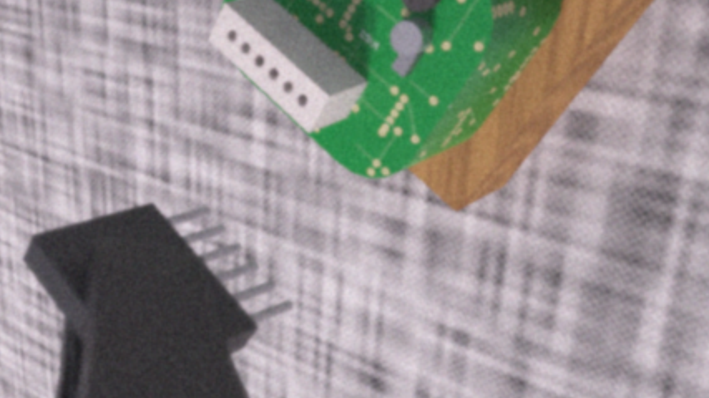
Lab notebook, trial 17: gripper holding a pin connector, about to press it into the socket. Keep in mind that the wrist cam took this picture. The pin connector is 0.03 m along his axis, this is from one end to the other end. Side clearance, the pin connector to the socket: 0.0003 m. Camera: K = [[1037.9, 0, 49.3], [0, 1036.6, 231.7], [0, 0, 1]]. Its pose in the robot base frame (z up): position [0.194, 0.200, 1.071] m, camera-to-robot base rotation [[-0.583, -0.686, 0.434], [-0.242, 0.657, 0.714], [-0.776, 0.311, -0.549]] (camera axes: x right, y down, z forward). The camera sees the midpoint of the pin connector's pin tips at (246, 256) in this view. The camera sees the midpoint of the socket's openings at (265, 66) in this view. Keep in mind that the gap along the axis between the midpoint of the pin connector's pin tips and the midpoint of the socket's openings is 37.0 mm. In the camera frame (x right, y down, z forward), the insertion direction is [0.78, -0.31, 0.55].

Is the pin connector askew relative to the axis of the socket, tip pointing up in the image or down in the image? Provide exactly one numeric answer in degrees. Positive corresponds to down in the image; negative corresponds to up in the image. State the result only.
+5
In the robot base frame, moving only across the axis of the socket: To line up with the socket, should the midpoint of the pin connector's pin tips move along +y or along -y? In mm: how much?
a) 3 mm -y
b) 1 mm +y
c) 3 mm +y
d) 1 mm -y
c
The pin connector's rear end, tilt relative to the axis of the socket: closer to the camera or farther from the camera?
closer
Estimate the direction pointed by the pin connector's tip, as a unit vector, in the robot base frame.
[-0.06, 0.09, -0.99]
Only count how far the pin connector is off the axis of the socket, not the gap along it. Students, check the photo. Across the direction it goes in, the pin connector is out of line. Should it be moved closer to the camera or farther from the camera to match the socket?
Farther
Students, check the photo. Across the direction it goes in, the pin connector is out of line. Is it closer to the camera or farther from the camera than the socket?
Closer
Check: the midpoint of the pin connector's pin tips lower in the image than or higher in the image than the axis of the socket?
lower
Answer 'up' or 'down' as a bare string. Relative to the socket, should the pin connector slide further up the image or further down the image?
up
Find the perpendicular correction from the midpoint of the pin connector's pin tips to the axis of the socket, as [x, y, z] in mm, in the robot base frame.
[30.9, 2.7, 0.0]
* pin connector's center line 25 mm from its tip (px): (105, 304)
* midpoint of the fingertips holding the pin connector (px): (131, 280)
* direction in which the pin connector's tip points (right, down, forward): [0.78, -0.21, 0.59]
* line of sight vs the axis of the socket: 43 degrees
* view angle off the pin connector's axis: 44 degrees
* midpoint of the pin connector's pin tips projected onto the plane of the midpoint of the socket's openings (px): (409, 178)
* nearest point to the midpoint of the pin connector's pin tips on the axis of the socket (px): (100, 122)
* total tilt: 6 degrees
